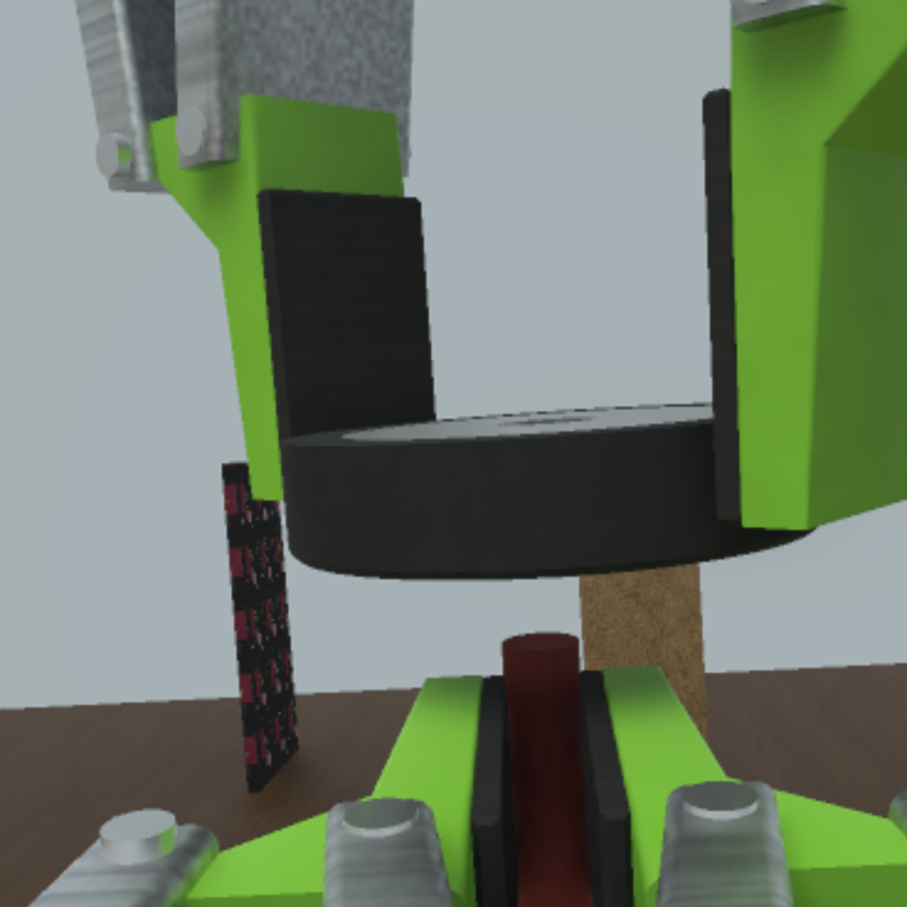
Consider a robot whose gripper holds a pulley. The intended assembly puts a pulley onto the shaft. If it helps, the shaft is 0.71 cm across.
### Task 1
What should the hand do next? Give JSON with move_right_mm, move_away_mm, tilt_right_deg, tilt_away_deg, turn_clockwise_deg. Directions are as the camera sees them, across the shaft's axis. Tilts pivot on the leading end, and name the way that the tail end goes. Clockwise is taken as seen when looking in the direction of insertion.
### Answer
{"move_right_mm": -1.9, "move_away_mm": -3.3, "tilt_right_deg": 0, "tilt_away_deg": -1, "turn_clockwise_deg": 0}
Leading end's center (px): [554, 534]
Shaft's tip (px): [540, 641]
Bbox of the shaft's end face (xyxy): [501, 632, 578, 650]
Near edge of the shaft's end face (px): [540, 650]
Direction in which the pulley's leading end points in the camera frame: [0.07, 0.99, 0.14]
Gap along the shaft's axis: 9.3 mm
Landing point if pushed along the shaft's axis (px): [559, 631]
